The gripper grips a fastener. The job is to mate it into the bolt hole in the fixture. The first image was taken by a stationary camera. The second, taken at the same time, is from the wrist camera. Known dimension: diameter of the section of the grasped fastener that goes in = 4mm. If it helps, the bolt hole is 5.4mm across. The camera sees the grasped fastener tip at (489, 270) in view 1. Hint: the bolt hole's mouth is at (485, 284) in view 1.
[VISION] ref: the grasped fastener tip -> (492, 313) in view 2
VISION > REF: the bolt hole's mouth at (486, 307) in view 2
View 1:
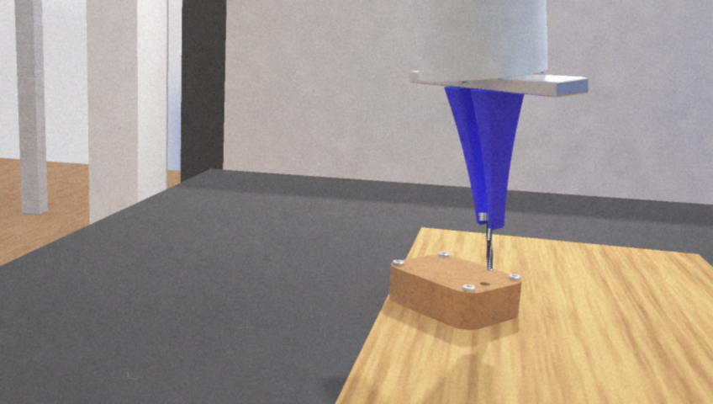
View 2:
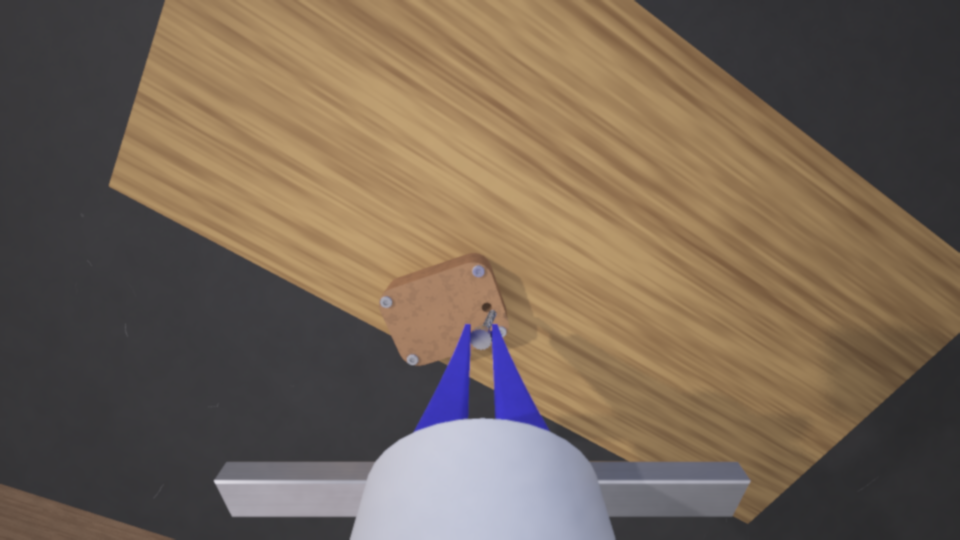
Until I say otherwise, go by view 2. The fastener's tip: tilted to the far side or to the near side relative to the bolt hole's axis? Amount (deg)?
1.3° to the far side

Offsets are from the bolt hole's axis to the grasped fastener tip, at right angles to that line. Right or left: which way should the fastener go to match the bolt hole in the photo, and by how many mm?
Left, 2.8 mm

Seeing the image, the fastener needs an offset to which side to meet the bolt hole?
The left

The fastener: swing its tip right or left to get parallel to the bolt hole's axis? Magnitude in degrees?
12.6° left

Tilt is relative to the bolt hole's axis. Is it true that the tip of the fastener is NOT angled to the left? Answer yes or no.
yes
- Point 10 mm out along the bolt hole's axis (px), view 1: (486, 264)
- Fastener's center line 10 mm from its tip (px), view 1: (489, 249)
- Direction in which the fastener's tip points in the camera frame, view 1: [0.02, 1.00, -0.02]
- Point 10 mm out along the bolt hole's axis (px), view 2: (487, 315)
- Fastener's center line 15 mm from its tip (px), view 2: (486, 326)
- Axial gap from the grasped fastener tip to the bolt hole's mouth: 7.8 mm
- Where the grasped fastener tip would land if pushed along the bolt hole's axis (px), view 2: (492, 307)
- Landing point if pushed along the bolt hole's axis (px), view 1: (488, 285)
